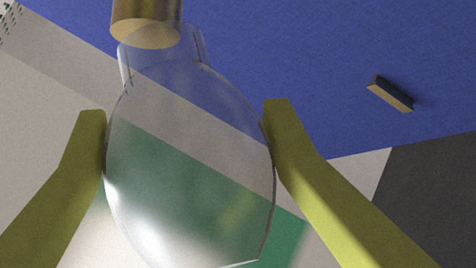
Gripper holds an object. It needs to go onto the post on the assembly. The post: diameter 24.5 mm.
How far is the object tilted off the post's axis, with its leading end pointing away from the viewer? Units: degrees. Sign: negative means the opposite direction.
7
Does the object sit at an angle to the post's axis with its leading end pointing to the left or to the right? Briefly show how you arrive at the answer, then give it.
Leading end at (160, 45)
50 mm back along its center line: (192, 186)
If it were straight, that would be at (146, 192)
The difference has a component of 43.8 px to the right
At about 3.19 px/mm, that's 43.8 / 3.19 = 13.7 mm
Its back end leans asin(13.7 / 50) = 16° that way, so its leading end points to the left
Final answer: left
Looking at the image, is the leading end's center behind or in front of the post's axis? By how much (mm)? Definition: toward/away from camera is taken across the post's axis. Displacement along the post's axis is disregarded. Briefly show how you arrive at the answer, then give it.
Leading end at (160, 45), post at (145, 34)
Gap along the axis ≈ 4.7 mm
Pushed straight on, it lands at (161, 32)
Its miss has a component of 4.0 px toward the viewer
Scale that way ≈ 1.24 px/mm
Offset = 4.0 / 1.24 = 3.2 mm
Final answer: 3.2 mm in front
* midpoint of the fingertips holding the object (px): (184, 118)
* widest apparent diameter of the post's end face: 70 px
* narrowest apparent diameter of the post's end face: 30 px
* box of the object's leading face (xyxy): [116, 20, 202, 66]
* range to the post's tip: 16.7 cm
